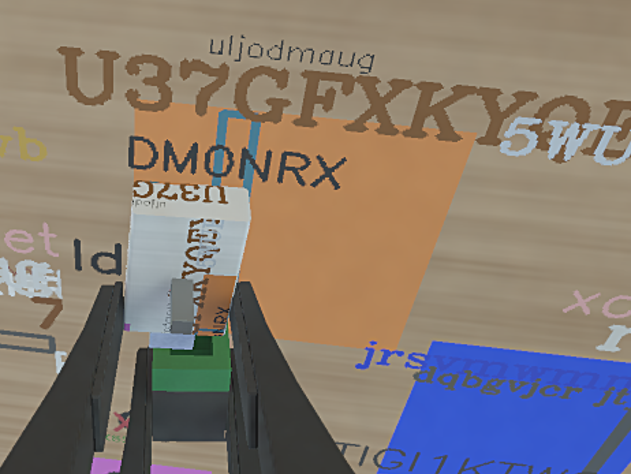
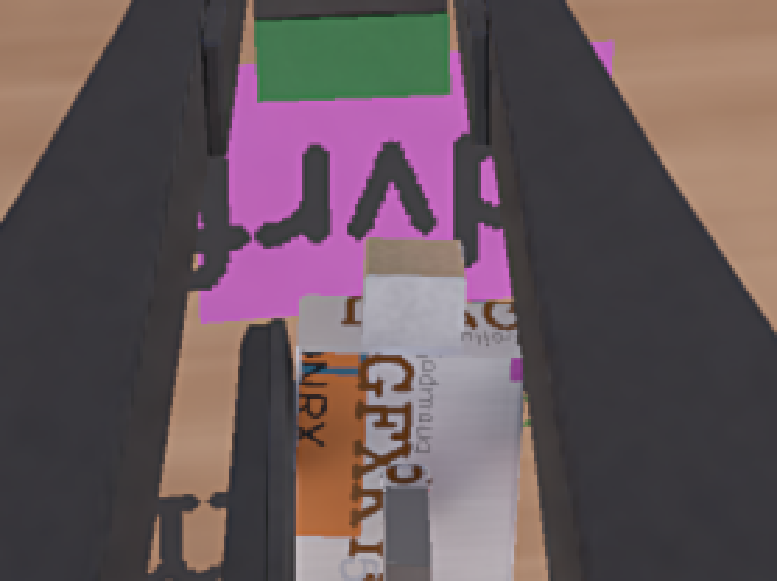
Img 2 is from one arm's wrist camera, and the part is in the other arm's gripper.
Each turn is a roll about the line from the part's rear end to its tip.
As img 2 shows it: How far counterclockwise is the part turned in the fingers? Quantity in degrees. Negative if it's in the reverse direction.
+0.3
